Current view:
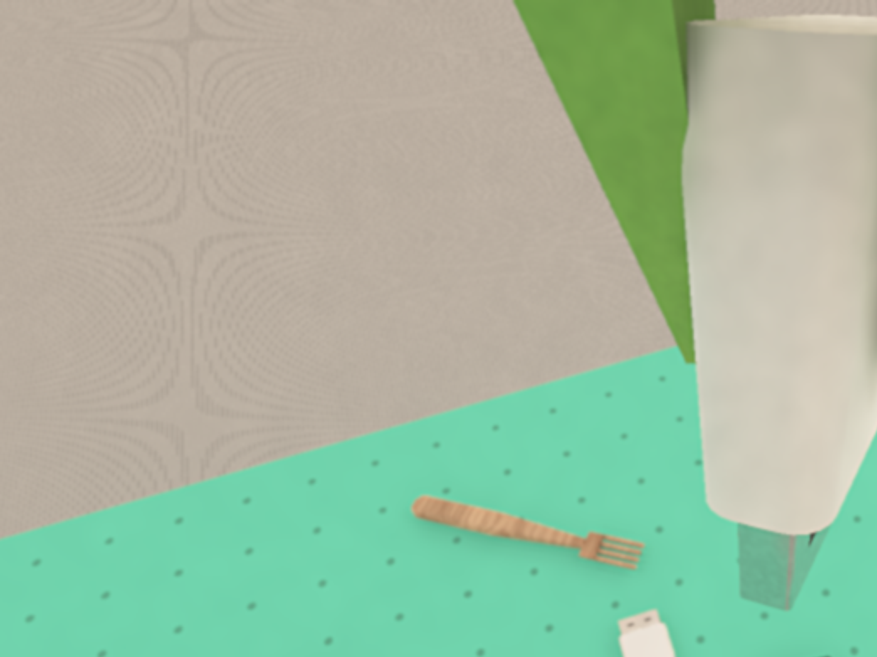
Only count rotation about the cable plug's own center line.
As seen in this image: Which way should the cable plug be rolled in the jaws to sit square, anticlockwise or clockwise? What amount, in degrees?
anticlockwise, 16 degrees
